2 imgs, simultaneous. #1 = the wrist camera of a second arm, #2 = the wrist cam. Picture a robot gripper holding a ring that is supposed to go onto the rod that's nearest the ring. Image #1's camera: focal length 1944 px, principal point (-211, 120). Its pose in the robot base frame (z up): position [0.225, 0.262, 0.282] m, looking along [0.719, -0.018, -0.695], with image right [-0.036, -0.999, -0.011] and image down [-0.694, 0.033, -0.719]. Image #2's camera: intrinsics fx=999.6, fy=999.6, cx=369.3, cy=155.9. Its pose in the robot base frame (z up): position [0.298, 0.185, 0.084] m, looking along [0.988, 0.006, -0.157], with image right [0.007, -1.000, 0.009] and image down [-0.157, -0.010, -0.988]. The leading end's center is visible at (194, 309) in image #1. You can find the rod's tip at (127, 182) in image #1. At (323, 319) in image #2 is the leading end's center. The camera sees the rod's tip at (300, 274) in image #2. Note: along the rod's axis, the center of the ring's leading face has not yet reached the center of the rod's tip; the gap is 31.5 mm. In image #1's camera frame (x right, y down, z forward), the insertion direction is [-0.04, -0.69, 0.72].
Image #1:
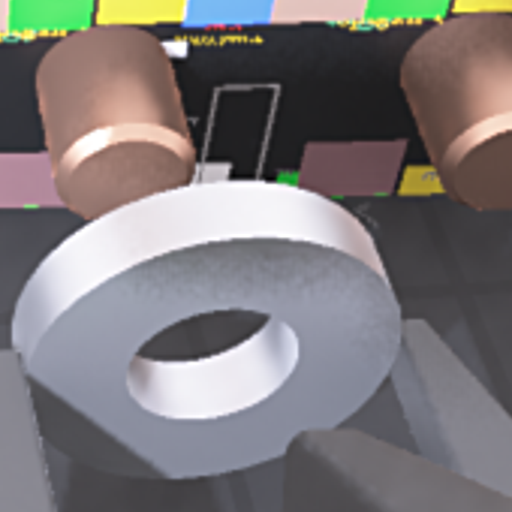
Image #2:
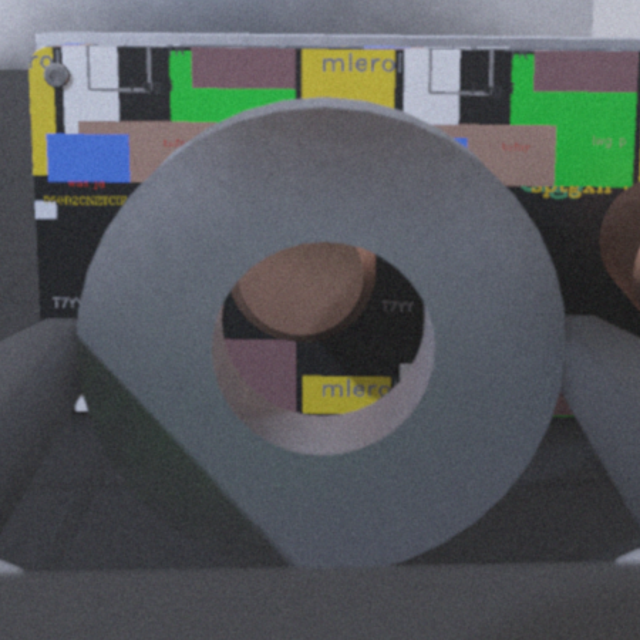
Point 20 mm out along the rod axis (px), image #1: (146, 268)
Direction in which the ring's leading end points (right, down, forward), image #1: [-0.09, -0.69, 0.72]
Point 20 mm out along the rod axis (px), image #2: (290, 312)
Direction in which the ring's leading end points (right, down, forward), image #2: [-0.04, -0.16, 0.99]
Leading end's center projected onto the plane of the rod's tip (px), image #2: (333, 258)
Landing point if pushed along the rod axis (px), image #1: (160, 170)
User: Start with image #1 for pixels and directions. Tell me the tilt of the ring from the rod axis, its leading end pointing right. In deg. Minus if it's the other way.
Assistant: -2.8
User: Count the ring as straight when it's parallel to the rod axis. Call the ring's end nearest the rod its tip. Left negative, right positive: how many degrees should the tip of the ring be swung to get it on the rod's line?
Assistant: 2.8°
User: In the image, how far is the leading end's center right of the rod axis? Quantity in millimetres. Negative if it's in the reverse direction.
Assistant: 6.0
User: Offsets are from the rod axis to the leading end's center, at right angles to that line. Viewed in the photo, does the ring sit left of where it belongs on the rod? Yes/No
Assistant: No
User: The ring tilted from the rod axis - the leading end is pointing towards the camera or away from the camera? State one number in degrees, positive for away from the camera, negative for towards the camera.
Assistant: -0.9
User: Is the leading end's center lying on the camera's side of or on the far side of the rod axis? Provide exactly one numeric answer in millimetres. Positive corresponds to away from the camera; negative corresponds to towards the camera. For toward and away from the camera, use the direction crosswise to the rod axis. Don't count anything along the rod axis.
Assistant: -1.2
